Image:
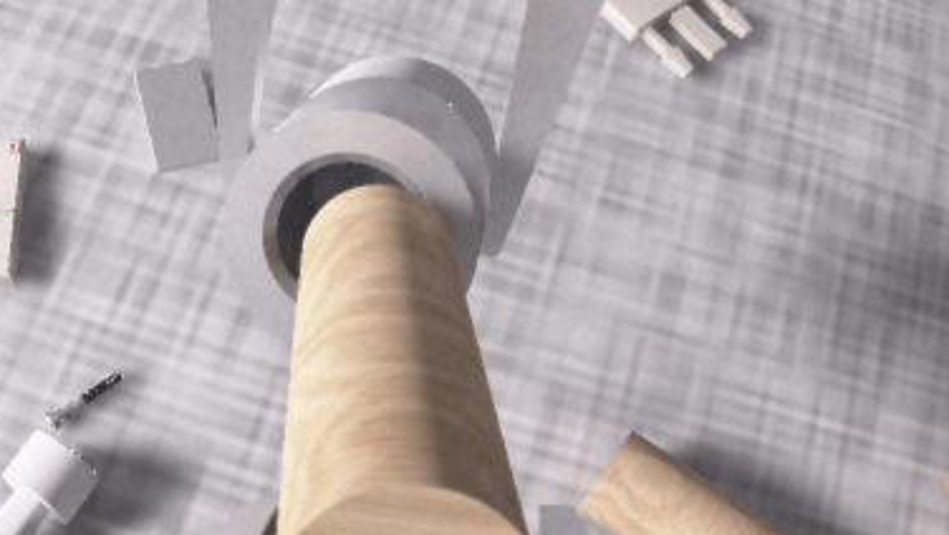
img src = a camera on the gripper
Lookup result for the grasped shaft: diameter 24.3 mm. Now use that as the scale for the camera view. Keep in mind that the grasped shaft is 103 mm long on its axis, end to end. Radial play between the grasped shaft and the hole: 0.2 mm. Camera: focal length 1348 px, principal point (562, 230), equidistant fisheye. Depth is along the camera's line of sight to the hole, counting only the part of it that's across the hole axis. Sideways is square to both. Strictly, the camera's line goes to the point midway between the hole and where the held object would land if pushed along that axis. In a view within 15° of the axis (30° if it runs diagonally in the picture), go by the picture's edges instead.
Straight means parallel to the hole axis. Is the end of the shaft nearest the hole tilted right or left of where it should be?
left
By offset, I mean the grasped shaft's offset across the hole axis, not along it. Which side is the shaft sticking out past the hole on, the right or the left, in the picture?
right
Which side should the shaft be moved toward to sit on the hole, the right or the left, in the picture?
left
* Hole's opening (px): (348, 239)
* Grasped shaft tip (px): (377, 258)
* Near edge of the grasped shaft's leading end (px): (411, 192)
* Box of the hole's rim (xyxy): [274, 164, 424, 311]
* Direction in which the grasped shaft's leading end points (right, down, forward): [-0.15, -0.28, 0.95]
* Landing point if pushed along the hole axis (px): (379, 254)
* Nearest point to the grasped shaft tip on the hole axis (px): (346, 242)
